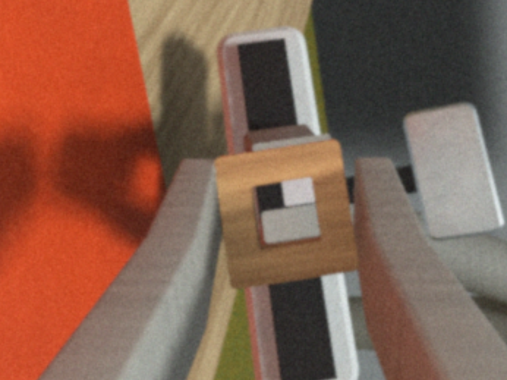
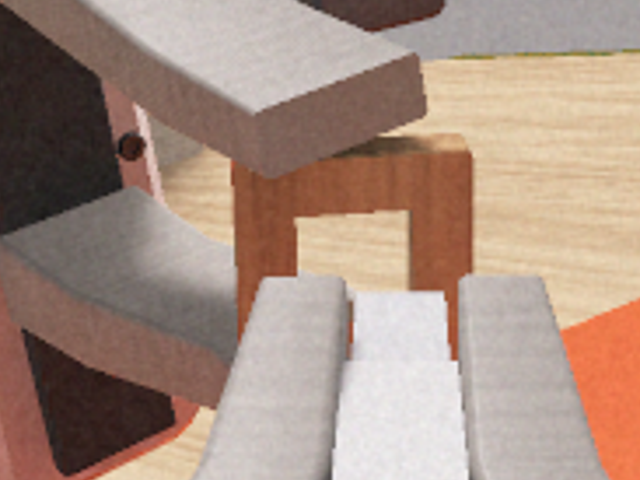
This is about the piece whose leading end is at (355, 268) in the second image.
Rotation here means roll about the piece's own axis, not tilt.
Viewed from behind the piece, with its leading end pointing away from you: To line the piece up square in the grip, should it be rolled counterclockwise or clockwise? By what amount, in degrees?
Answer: clockwise, 8.2°
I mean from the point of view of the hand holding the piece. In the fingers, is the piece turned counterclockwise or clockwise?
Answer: counterclockwise
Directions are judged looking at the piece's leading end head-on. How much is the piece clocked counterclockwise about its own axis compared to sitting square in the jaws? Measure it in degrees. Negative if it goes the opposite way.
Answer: -8.2
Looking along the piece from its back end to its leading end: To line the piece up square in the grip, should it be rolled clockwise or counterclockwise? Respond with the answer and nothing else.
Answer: clockwise
